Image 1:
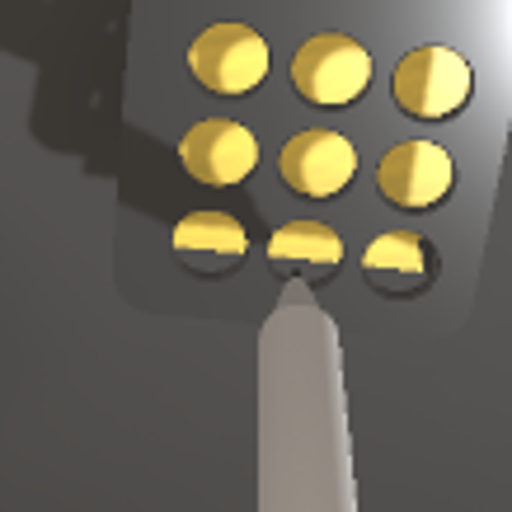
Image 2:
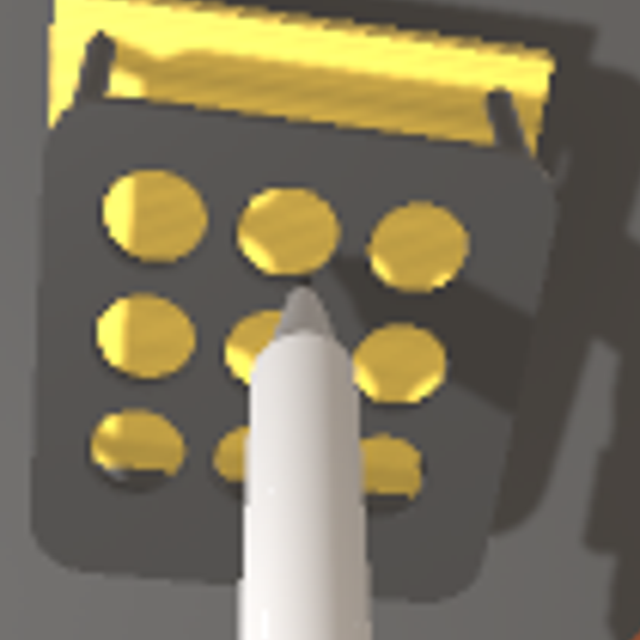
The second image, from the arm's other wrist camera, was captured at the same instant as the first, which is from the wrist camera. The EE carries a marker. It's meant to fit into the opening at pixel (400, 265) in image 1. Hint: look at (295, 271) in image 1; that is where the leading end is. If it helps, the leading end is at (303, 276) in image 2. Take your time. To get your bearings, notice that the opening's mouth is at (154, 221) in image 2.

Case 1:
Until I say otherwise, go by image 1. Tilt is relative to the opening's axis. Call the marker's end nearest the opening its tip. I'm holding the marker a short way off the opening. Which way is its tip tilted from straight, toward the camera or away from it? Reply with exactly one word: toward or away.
away
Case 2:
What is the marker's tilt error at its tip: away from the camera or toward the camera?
The tip is off by 1.9° away from the camera.
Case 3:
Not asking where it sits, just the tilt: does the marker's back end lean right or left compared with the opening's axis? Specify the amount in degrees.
1.2° right
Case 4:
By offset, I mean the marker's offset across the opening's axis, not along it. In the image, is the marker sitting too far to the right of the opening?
No
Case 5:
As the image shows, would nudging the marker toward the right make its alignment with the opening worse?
No
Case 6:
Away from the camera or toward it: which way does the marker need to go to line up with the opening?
away
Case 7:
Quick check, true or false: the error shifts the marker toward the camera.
True
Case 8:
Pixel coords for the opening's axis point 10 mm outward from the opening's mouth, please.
(404, 286)
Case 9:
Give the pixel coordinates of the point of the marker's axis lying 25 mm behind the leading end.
(298, 324)
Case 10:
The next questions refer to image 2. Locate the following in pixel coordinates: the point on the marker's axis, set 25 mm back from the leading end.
(304, 357)
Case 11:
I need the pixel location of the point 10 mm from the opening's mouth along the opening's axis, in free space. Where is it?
(151, 248)
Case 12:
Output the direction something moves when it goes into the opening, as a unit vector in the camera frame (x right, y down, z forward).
[-0.08, -0.59, 0.80]
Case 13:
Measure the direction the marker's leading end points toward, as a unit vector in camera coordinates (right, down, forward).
[-0.06, -0.62, 0.78]
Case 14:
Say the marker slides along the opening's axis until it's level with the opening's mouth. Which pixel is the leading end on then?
(302, 247)
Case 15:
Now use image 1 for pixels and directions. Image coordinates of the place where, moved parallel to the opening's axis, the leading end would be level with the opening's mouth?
(295, 249)
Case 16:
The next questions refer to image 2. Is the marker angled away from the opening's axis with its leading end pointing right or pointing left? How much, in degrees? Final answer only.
0.8° right
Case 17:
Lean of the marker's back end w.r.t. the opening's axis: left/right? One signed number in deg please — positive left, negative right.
0.8
